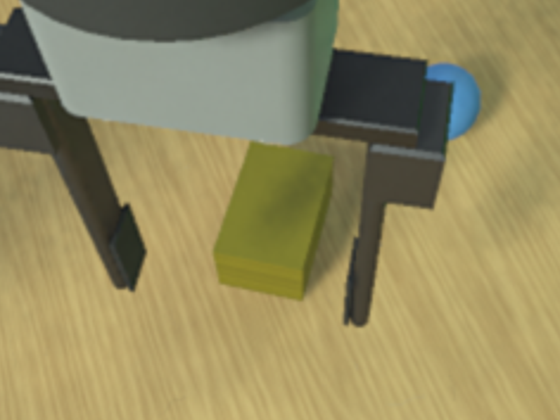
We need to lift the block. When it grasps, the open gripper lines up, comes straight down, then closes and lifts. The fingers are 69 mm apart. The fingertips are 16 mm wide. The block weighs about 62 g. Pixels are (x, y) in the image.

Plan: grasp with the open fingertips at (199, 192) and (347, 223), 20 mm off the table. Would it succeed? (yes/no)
yes
